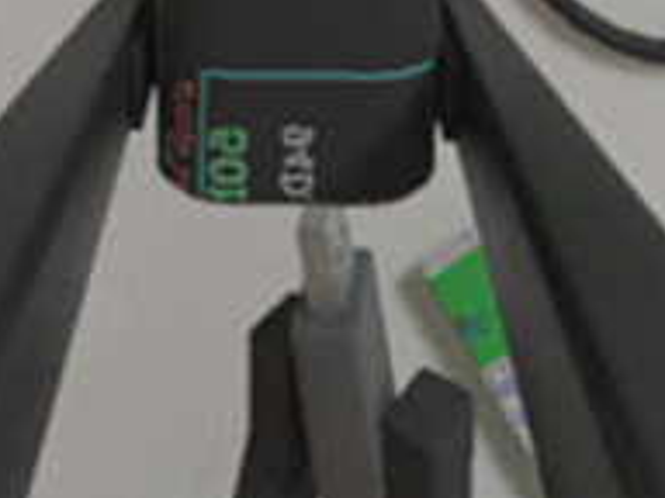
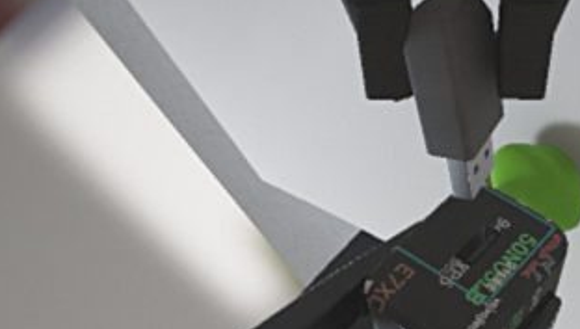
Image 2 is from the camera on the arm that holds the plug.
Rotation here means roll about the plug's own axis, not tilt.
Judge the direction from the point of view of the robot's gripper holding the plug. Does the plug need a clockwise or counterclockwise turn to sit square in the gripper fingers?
Counterclockwise
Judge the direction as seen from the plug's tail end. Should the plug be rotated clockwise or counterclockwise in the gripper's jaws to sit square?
Counterclockwise
